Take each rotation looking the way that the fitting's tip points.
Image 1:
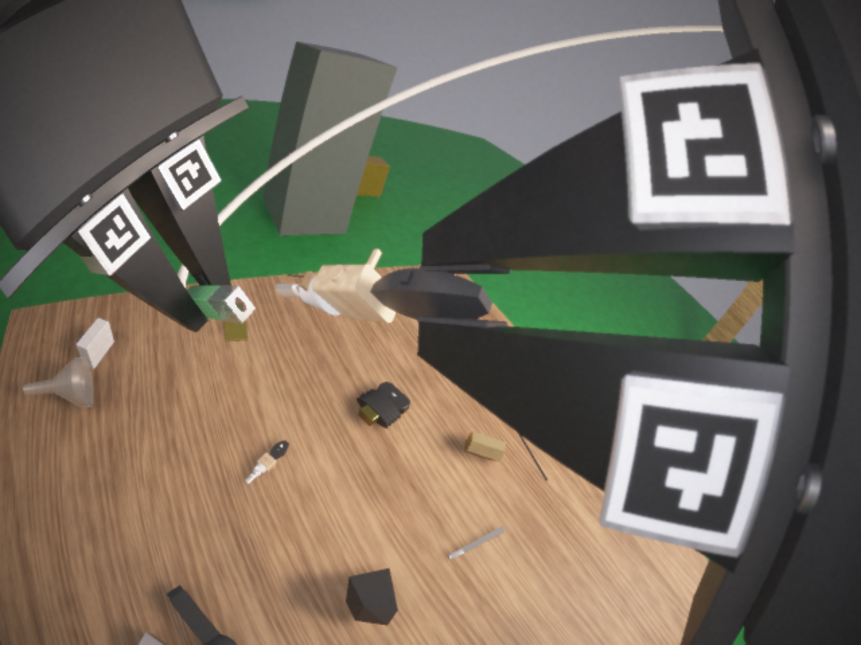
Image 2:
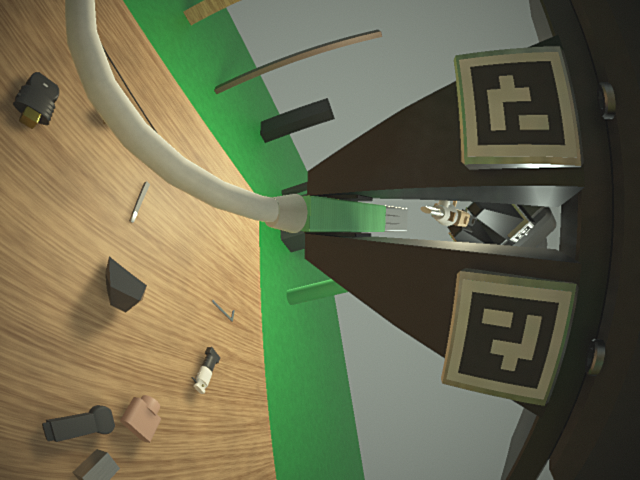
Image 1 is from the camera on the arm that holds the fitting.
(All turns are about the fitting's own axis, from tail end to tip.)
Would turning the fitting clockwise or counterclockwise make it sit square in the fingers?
counterclockwise
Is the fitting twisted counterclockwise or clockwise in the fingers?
clockwise
